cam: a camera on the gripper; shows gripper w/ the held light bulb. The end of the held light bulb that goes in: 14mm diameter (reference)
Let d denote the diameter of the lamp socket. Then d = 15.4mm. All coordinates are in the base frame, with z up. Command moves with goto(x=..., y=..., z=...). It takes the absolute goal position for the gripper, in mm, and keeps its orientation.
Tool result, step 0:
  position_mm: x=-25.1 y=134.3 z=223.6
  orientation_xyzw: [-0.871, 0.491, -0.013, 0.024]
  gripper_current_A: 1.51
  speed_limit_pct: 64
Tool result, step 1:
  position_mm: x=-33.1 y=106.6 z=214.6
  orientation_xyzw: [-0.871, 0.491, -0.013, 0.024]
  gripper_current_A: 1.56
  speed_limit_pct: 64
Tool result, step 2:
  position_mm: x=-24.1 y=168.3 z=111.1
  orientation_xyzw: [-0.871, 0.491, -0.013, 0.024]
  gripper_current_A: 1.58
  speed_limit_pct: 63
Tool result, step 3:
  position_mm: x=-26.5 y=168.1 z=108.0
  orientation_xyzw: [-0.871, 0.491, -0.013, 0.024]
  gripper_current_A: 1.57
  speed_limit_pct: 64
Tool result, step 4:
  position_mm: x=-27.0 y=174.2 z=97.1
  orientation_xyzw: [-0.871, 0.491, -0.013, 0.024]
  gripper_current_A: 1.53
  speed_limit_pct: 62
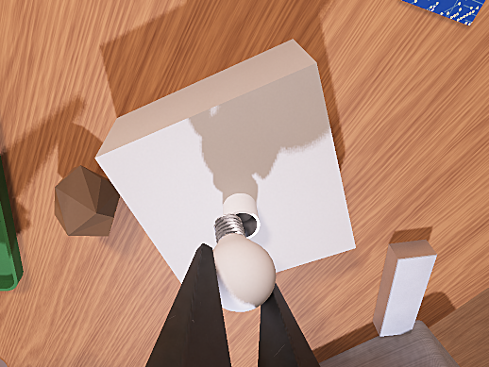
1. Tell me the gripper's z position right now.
97.1

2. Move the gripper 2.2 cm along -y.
goto(x=-27.0, y=152.2, z=97.1)

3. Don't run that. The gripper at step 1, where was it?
x=-33.1 y=106.6 z=214.6

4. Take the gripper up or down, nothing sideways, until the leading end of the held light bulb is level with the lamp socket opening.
goto(x=-27.0, y=174.2, z=94.6)

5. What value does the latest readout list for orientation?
[-0.871, 0.491, -0.013, 0.024]
